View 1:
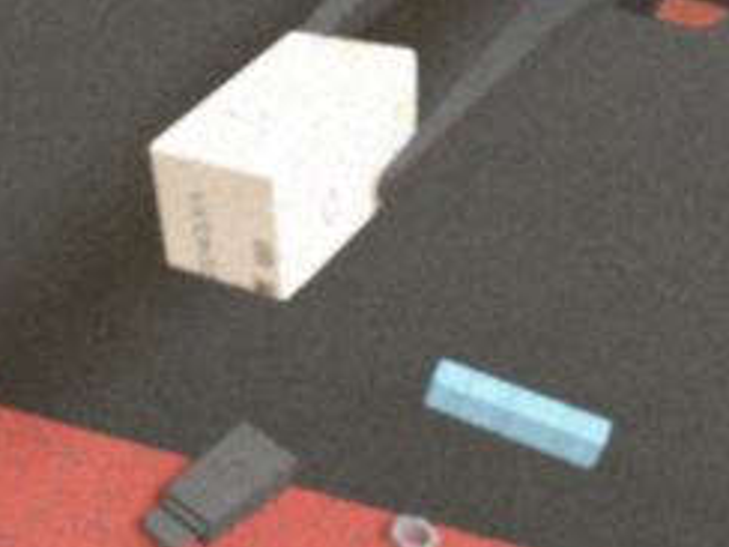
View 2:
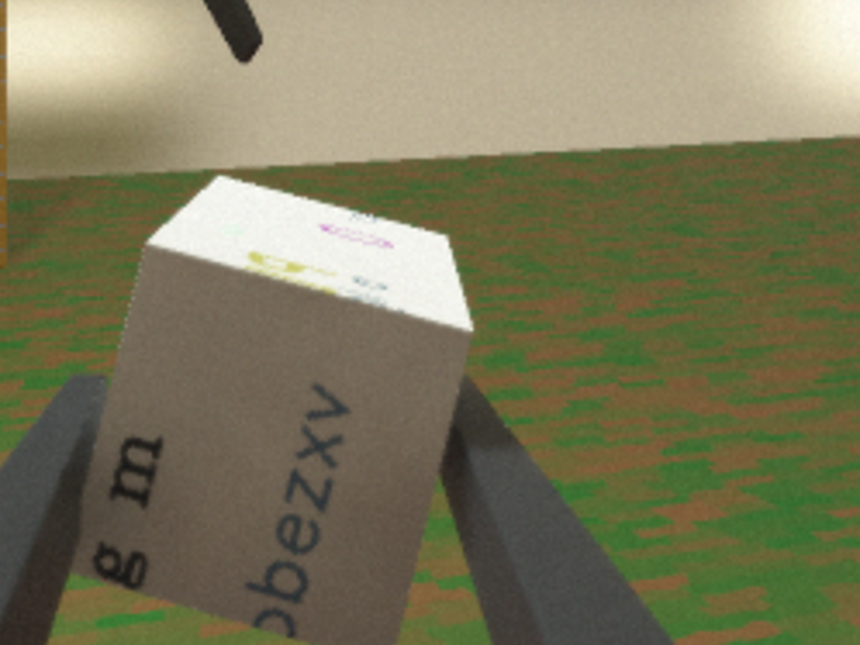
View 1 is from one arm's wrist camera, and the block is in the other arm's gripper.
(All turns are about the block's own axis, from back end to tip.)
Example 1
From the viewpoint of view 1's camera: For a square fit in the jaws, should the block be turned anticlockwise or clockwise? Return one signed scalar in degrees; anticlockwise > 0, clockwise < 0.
-14

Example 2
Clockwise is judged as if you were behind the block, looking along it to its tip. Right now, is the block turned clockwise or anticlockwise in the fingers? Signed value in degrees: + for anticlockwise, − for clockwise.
-14

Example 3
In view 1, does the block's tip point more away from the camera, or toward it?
toward

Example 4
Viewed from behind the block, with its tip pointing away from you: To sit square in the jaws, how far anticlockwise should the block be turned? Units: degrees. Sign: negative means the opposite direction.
+14

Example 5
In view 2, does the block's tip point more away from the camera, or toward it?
away
